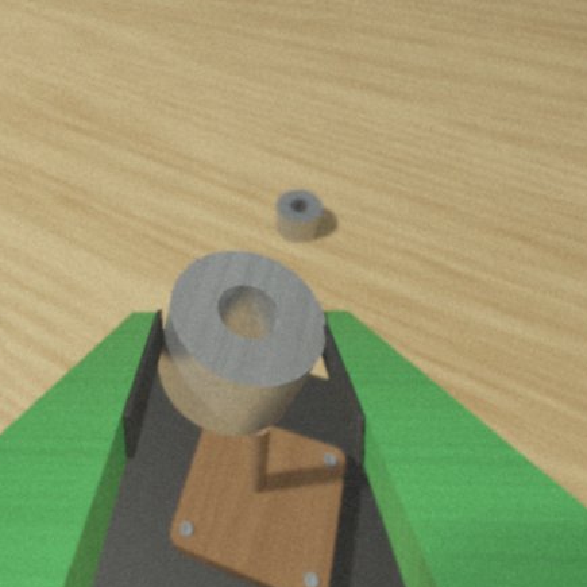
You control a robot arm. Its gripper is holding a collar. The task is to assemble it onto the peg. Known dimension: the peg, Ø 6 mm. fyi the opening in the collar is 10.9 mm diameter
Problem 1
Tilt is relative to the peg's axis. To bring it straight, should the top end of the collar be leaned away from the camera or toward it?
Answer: Lean it 4 degrees toward the camera.

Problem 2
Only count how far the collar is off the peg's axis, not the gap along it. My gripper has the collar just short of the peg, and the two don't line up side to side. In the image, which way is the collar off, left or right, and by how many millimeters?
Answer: Left, 7 mm

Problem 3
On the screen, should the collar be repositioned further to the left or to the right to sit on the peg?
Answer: It should be repositioned further to the right.

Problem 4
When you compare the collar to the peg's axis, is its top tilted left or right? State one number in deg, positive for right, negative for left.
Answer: +13

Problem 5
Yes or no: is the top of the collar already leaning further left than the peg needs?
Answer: no

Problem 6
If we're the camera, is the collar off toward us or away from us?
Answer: toward us

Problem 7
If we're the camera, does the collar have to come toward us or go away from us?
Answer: away from us

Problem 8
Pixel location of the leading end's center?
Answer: (227, 365)

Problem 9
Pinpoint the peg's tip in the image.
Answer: (259, 423)

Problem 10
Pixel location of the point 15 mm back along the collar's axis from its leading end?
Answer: (244, 322)

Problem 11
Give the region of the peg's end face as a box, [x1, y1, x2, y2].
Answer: [249, 412, 270, 434]

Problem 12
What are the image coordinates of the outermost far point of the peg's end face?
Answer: (259, 412)

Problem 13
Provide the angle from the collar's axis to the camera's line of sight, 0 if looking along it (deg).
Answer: 32 deg

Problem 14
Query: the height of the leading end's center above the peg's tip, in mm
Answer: 56 mm

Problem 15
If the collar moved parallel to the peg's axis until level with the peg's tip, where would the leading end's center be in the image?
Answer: (233, 461)

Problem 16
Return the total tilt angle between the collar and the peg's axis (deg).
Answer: 14 deg
